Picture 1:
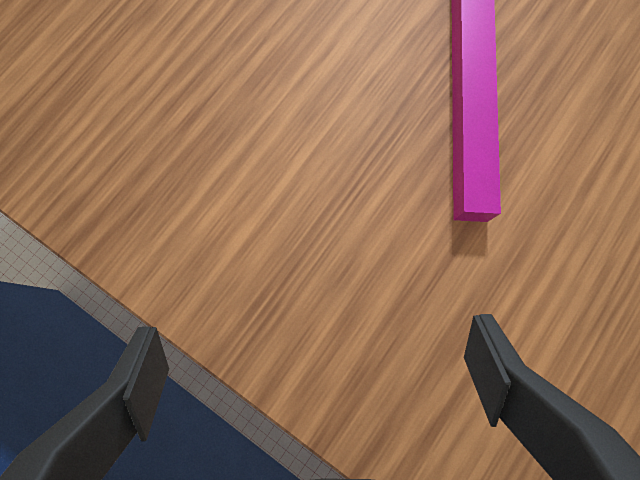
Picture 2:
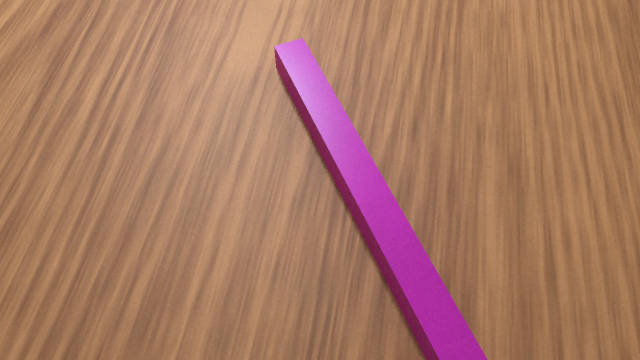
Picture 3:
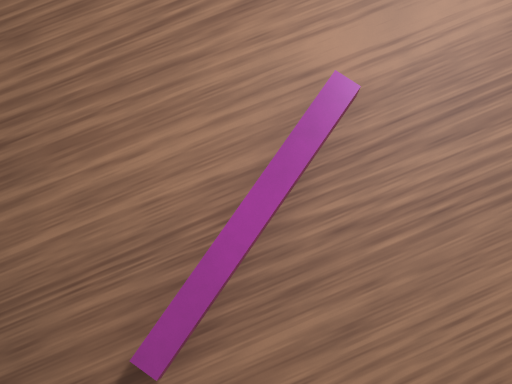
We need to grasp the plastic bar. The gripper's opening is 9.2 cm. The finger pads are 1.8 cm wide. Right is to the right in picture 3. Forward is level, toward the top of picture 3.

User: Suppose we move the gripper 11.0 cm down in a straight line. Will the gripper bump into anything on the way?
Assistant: No.
